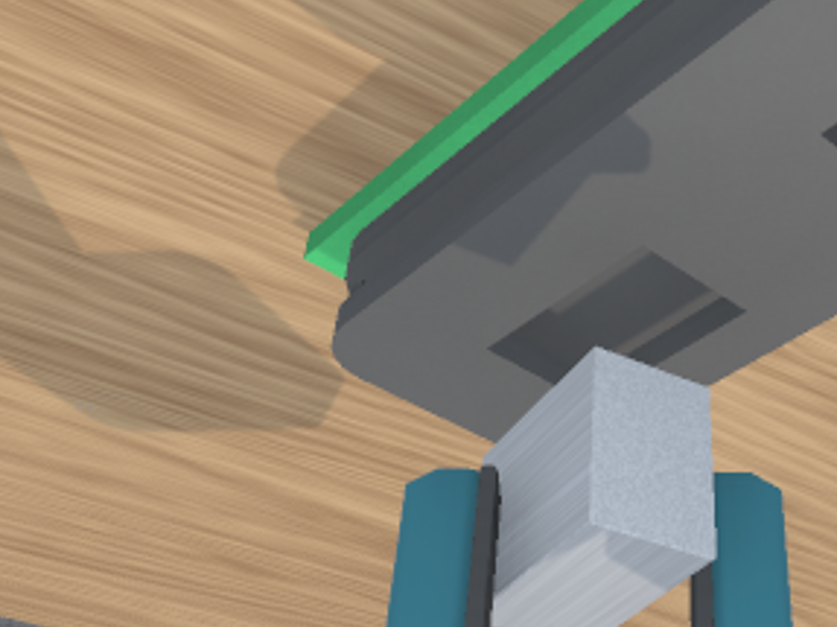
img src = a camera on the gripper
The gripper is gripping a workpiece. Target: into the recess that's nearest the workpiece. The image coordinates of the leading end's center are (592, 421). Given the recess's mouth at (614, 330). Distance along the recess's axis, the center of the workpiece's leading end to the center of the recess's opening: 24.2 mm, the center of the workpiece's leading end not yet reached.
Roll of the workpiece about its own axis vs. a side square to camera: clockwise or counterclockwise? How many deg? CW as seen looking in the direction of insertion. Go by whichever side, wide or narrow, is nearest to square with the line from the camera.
29° clockwise

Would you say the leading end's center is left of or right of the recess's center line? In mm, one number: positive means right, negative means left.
-2

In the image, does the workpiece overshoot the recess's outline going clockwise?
No.

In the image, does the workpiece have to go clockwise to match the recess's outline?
Yes.

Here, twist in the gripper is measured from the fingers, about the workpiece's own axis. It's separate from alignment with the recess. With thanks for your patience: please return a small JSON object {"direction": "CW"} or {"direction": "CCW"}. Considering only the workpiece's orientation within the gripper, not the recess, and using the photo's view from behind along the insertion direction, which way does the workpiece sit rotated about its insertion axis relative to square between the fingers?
{"direction": "CW"}

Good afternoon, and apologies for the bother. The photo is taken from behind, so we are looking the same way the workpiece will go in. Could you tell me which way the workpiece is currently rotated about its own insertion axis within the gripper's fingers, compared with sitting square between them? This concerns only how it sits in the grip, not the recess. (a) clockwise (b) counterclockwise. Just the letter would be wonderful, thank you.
a

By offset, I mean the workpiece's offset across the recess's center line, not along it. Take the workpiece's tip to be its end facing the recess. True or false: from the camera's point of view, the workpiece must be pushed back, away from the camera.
True

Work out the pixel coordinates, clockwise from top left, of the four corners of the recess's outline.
(486, 348), (642, 244), (747, 311), (590, 403)

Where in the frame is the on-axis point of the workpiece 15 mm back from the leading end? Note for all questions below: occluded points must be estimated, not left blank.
(588, 545)

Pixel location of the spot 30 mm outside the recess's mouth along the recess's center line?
(610, 536)

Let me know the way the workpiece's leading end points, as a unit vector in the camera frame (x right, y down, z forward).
[0.01, -0.75, 0.66]

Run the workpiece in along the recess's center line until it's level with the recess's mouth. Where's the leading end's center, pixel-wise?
(597, 254)

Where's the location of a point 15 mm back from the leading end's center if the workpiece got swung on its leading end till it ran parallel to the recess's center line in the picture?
(588, 545)

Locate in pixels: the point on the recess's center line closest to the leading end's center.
(610, 492)
